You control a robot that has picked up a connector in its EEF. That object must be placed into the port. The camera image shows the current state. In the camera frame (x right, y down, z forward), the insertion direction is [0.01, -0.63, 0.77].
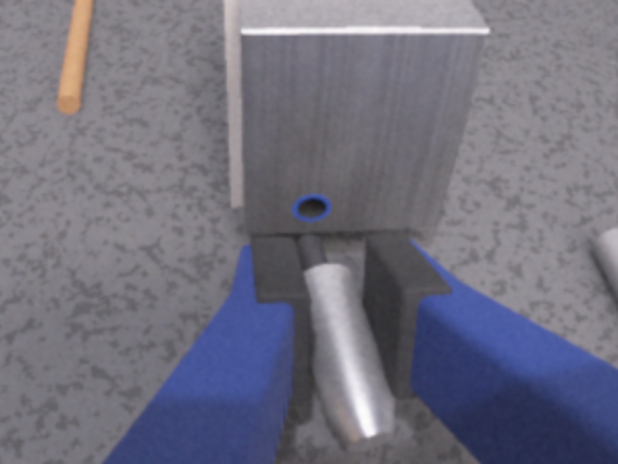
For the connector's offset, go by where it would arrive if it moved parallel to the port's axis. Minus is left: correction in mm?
2 mm
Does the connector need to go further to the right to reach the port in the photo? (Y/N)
Y
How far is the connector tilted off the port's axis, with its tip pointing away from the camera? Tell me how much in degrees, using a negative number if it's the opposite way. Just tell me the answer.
-3
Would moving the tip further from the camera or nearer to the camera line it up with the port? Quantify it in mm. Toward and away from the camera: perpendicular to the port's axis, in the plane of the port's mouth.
Nearer, 5 mm
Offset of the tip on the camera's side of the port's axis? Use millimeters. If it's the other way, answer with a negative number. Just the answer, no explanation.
-5
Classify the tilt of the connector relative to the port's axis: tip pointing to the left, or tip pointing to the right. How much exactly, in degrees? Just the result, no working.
Left, 9°
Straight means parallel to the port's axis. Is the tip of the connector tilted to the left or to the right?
The tip is tilted to the left.
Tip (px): (306, 240)
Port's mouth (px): (311, 208)
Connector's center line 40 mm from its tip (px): (363, 416)
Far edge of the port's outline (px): (313, 218)
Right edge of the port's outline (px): (326, 206)
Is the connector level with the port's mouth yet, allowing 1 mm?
No
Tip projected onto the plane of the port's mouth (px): (304, 224)
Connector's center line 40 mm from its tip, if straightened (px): (325, 419)
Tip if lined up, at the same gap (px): (314, 224)
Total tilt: 10°
